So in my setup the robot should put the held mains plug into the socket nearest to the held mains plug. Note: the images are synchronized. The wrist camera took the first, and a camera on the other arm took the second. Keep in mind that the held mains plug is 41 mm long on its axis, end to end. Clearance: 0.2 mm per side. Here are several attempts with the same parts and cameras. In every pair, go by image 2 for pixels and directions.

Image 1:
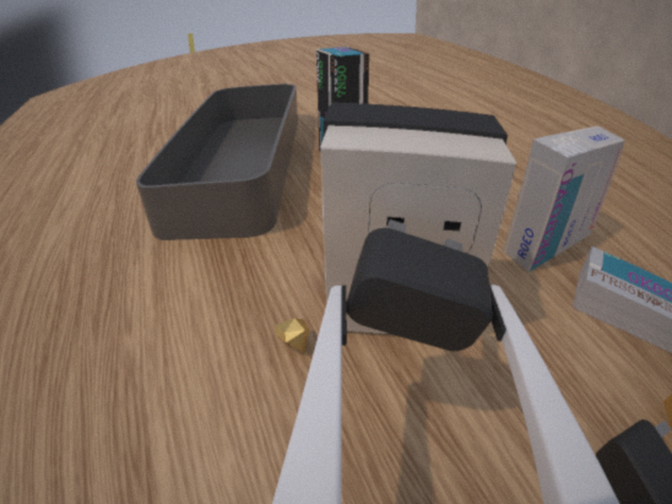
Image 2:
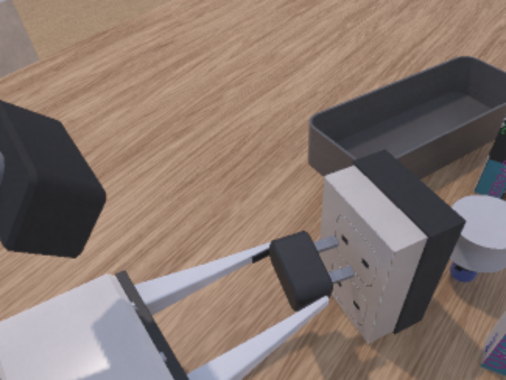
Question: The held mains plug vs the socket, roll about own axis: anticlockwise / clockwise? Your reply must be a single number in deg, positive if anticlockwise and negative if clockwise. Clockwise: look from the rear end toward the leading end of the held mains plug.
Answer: -13
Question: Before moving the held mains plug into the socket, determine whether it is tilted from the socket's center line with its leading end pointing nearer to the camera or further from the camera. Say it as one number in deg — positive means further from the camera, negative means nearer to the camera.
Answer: -4
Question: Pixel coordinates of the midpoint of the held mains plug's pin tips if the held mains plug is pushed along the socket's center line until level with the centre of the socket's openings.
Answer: [354, 251]

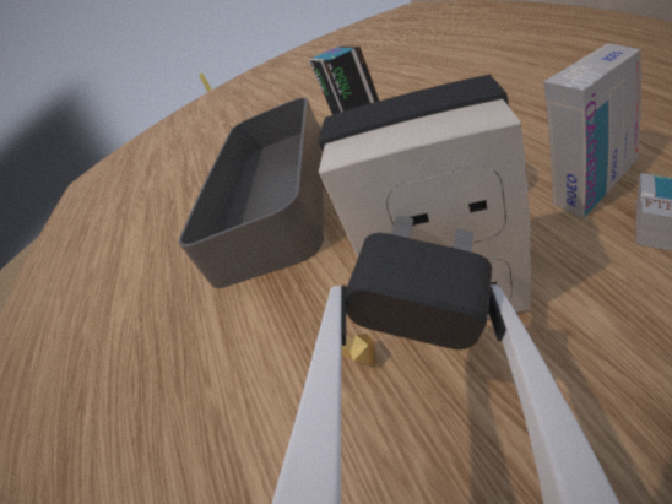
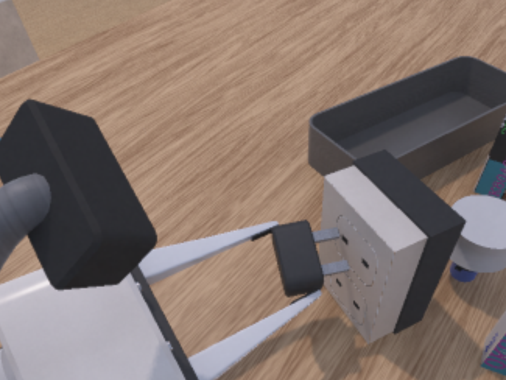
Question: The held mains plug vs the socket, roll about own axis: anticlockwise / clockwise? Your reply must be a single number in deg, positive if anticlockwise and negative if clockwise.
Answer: -20
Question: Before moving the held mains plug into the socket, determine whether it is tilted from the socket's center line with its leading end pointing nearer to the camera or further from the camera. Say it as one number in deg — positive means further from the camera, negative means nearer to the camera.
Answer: -11
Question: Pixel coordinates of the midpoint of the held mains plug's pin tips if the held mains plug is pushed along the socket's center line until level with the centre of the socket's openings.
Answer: [348, 246]

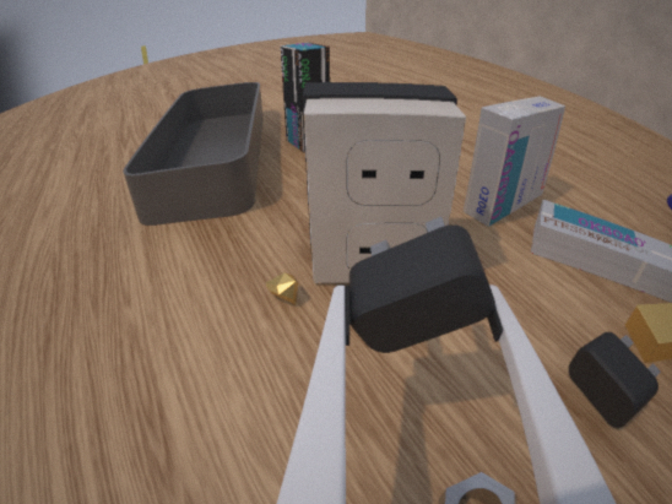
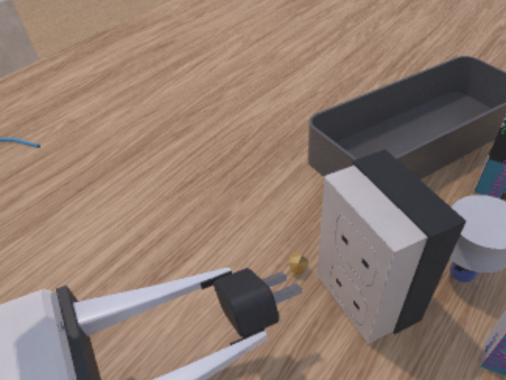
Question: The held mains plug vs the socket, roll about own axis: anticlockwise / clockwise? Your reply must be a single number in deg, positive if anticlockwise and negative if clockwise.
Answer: 29
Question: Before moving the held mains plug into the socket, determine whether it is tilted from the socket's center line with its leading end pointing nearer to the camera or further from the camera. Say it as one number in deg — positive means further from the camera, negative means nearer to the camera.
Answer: -1
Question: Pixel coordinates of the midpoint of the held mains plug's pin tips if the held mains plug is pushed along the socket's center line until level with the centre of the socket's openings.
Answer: [354, 254]

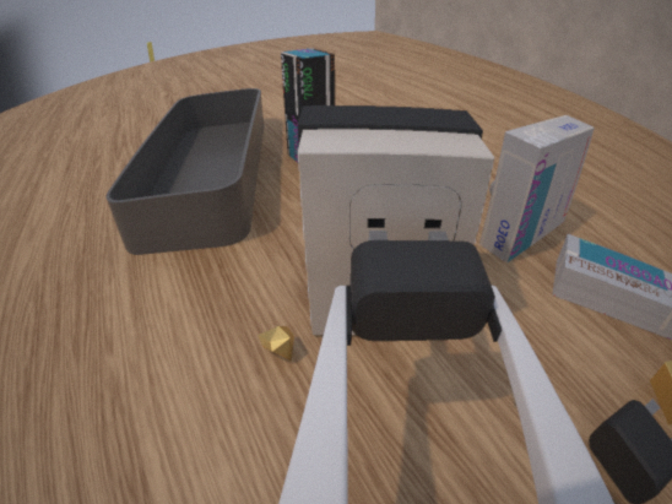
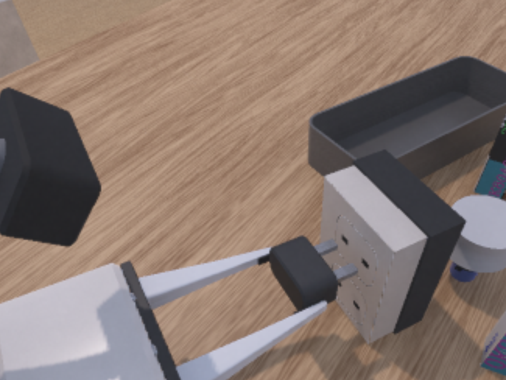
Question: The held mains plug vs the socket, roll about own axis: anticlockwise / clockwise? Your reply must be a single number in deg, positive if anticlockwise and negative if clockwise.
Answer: 0
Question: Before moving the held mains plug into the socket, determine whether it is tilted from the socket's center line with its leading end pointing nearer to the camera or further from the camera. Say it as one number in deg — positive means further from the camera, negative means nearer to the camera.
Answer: 0
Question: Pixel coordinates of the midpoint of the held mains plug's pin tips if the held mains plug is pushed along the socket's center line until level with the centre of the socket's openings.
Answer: [354, 251]

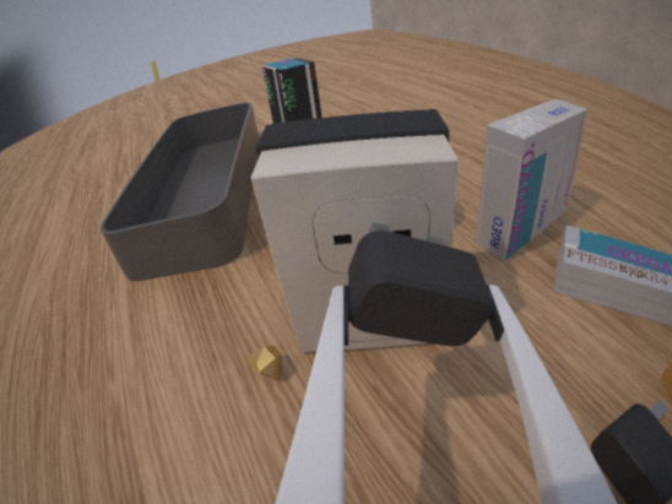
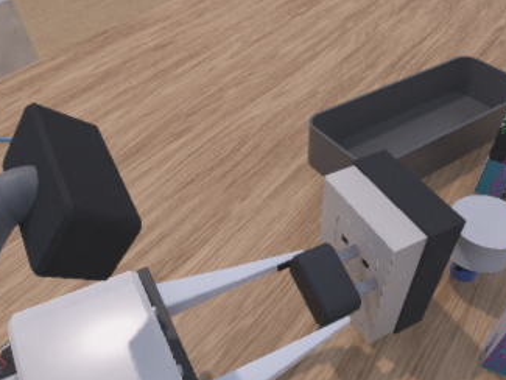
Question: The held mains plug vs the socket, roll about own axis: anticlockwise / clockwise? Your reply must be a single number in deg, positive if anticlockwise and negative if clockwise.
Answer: -22
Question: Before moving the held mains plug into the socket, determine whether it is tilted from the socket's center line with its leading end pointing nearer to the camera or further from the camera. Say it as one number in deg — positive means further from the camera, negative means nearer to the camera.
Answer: 0
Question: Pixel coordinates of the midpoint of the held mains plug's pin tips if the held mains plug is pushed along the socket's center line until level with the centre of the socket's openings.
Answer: [366, 265]

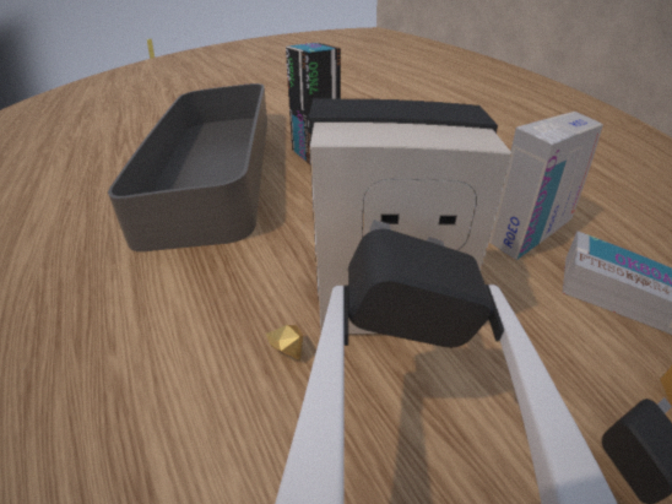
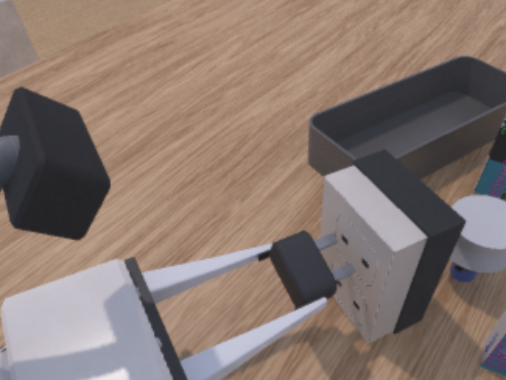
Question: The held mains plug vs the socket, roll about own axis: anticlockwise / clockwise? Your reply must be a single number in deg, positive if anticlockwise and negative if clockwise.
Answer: -19
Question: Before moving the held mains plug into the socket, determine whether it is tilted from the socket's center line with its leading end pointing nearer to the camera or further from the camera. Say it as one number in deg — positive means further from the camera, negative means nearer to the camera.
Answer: 0
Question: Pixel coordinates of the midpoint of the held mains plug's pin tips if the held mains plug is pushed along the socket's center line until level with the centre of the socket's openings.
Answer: [349, 250]
